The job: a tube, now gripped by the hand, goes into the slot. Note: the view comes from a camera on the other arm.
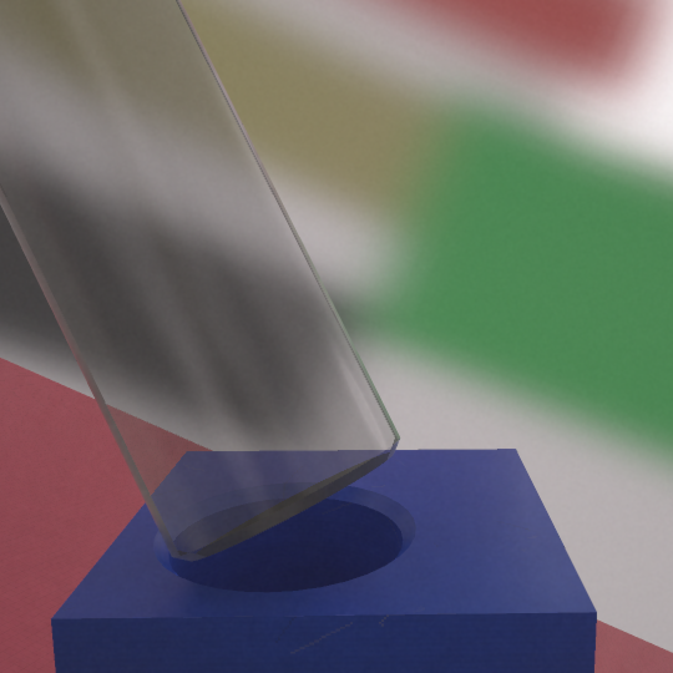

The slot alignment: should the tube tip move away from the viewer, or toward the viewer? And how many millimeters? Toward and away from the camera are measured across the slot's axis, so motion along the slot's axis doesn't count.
Away, 9.3 mm
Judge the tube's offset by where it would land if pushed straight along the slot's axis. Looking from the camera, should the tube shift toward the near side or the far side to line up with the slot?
Far side
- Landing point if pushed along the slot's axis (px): x=296, y=568
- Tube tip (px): x=294, y=503
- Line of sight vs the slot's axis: 66°
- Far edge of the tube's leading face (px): x=304, y=489
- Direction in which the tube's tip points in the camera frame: [0.45, 0.89, -0.04]
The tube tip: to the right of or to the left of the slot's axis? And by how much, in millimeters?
Right, 0.7 mm
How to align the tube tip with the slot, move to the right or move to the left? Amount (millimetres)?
Left, 0.7 mm
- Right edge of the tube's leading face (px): x=393, y=451
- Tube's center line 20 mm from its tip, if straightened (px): x=288, y=286
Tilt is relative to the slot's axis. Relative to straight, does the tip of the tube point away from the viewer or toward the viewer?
toward
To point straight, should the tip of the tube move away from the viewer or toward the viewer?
away
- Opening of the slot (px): x=287, y=528
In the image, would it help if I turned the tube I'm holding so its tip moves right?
No
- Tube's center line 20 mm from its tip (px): x=198, y=309
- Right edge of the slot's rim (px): x=401, y=520
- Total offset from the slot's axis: 9.3 mm
